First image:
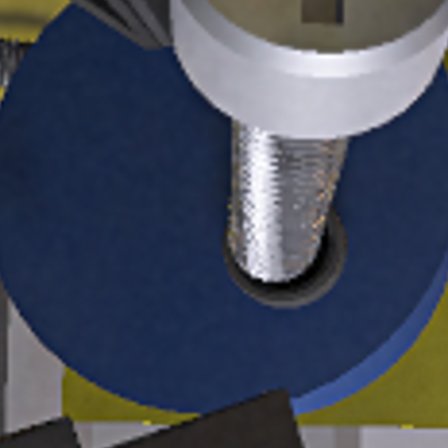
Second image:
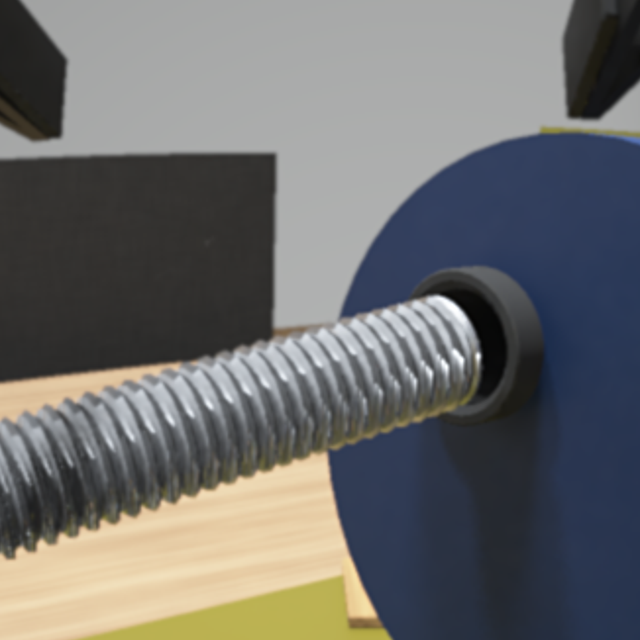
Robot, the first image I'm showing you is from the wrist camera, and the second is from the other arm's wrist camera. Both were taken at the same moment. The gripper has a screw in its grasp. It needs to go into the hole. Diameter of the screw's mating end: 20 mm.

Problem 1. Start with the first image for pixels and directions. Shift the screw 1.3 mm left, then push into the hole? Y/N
No. That move goes the wrong way. Tilt the screw's rear end 10.9 degrees left and 9.0 degrees down in the image, pivoting on its tip. Shift the screw 1.3 mm right. Then slide it straight in.
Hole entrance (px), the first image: (282, 242)
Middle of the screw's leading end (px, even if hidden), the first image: (274, 240)
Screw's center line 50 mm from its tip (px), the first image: (288, 145)
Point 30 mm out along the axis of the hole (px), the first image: (261, 214)
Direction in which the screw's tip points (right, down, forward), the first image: [-0.19, 0.19, 0.96]
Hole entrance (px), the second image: (455, 348)
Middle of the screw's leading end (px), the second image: (447, 350)
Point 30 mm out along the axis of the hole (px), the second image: (326, 370)
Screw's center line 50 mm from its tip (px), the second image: (180, 432)
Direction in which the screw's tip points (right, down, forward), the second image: [0.80, -0.30, 0.51]
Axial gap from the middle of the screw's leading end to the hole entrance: 3.5 mm
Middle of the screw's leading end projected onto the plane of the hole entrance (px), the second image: (461, 348)
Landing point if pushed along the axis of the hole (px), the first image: (276, 242)
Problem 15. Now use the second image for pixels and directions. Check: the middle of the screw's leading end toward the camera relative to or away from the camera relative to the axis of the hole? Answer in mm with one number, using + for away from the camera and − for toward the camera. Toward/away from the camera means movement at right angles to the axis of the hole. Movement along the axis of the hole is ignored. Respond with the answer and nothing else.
-1.3
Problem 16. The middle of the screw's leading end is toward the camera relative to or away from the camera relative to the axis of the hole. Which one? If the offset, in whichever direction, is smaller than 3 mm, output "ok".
ok
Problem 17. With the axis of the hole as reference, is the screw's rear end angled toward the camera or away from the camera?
Away
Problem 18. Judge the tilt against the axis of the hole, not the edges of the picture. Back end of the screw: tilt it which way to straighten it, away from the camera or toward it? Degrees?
Toward the camera, 13.0°
